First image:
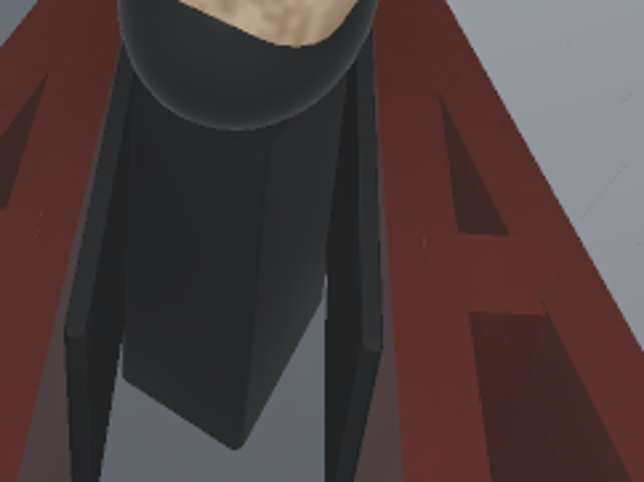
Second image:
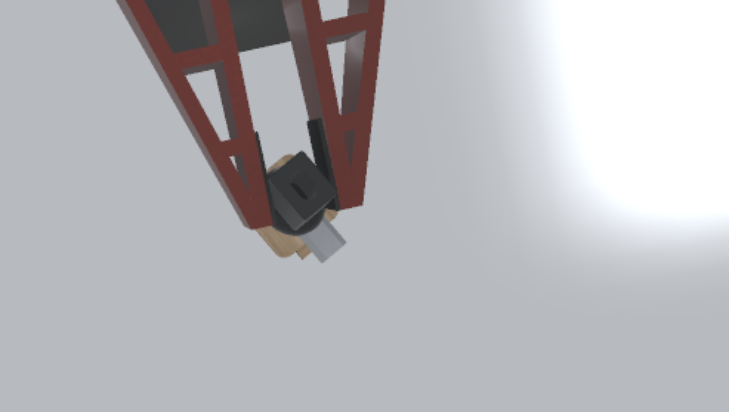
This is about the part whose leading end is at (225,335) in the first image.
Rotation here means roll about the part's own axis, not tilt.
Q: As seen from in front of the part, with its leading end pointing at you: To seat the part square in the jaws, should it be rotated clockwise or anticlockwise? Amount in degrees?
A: 28° clockwise

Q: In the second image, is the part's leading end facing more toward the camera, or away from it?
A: Toward
